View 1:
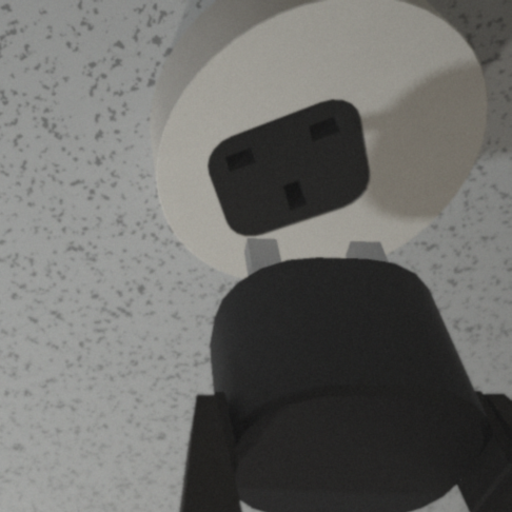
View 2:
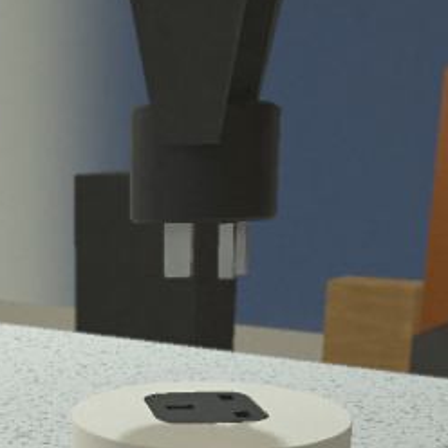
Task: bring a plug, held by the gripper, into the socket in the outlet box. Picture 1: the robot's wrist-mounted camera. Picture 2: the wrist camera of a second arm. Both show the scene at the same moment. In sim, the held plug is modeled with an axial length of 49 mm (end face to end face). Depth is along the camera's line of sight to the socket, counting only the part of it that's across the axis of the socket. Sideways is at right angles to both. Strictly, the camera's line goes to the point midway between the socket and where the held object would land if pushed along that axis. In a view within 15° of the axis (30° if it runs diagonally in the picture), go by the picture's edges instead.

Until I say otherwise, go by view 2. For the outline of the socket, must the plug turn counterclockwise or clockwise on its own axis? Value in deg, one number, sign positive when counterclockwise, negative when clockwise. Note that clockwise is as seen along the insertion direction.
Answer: 24
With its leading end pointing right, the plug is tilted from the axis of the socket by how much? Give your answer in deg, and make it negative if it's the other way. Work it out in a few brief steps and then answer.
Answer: Leading end at (202, 276)
30 mm back along its center line: (204, 174)
If it were straight, that would be at (205, 174)
The difference has a component of 1.3 px left
At about 3.4 px/mm, that's 1.3 / 3.4 = 0.4 mm
Its rear end leans asin(0.4 / 30) = 1° that way, so its leading end points right
Answer: 1
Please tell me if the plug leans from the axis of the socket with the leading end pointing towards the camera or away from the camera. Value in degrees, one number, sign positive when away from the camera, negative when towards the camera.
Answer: -4
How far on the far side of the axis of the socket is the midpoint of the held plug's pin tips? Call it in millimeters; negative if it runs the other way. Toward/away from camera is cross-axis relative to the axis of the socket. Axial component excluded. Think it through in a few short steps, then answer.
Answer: View 2: leading end at (202, 276), socket at (204, 406)
View 1: leading end at (301, 278), socket at (289, 173)
Let g be the gap along the axis, d the offset away from view 2's camera, and s the offset to the right in view 2
s ≈ -1.8 mm
In view 2 it looks 39.9 mm out along the axis: 0.97 g + 0.25 d = 39.9
In view 1 it looks -6.2 mm across the axis (right is positive): -0.95 d + 0.31 s = -6.2
Solving: g = 39.6 mm, d = 5.9 mm
Answer: 5.9
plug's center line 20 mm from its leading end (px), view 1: (317, 342)
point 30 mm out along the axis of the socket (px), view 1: (317, 241)
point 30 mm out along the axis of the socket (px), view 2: (207, 310)
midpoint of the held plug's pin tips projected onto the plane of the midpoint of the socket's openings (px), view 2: (198, 401)
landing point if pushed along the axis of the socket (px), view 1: (267, 183)
